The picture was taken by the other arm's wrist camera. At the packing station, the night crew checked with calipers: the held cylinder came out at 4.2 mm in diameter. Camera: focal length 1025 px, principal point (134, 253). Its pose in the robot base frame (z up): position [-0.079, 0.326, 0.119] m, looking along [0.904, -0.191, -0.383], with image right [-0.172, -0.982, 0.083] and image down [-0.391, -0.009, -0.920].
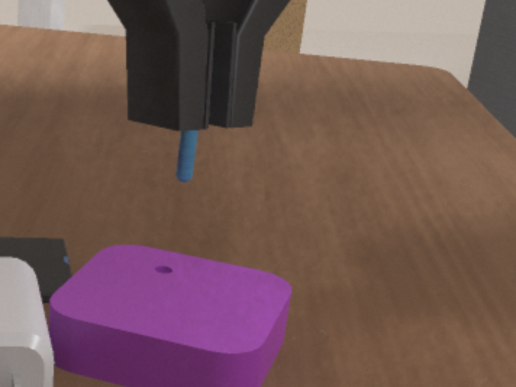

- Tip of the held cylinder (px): (183, 181)
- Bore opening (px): (163, 269)
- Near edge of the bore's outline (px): (163, 273)
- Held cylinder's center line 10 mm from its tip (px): (187, 145)
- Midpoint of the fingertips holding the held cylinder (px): (189, 123)
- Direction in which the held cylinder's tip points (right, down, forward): [-0.08, 0.84, 0.54]
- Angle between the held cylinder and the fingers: 17.8°
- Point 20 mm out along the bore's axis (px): (171, 197)
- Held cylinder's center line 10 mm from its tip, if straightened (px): (187, 143)
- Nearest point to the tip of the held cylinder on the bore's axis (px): (172, 183)
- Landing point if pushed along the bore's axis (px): (174, 266)
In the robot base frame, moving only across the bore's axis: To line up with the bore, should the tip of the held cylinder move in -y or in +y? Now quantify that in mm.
+y, 3 mm
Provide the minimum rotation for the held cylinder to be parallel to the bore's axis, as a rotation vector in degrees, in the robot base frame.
[2, 10, 0]
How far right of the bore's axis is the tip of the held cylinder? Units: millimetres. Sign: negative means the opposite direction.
3
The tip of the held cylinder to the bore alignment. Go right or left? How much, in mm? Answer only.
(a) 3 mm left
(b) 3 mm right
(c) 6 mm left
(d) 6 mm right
a
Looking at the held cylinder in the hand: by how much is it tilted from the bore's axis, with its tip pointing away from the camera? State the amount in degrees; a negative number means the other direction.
10.1
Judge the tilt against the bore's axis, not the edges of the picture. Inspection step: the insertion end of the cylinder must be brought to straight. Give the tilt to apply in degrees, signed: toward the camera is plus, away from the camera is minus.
10.1°
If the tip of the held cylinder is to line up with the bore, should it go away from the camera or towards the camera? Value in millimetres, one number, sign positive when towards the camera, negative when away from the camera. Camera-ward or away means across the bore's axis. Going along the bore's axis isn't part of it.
3
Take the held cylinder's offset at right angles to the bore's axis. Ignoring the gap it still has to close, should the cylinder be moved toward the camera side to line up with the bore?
Yes
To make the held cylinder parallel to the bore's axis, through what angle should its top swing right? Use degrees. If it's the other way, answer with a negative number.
-0.6
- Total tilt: 10.1°
